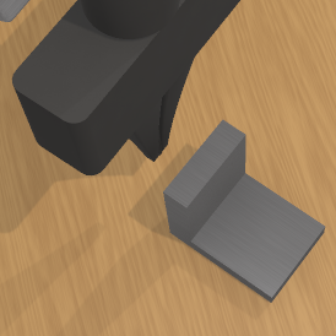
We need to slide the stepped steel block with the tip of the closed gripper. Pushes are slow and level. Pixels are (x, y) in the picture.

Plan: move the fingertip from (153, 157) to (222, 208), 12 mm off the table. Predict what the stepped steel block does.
It slides along with almost no turn.
